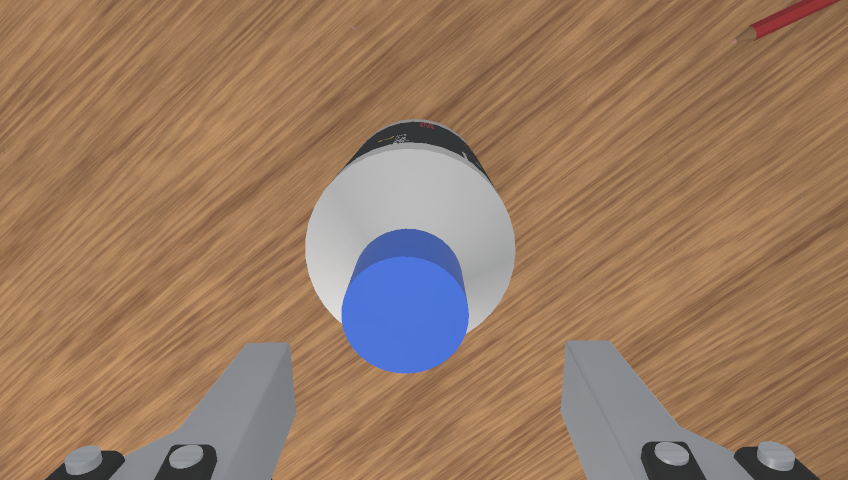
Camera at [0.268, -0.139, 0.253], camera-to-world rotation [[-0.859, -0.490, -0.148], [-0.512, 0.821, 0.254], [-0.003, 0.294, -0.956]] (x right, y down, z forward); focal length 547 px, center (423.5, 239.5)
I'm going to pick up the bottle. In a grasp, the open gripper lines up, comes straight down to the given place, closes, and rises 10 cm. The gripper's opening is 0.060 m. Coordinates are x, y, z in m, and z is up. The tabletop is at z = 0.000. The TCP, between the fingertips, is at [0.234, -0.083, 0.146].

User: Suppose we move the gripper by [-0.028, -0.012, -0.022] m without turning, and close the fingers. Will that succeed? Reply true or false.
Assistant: false

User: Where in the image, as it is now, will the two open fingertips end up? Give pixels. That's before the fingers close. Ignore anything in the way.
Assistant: [427, 349] and [655, 347]

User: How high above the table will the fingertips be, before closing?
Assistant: 0.124 m

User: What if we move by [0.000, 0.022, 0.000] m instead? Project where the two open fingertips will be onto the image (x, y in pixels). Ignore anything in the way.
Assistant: [251, 449] and [509, 448]

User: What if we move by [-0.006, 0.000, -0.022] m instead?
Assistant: [332, 344] and [560, 342]
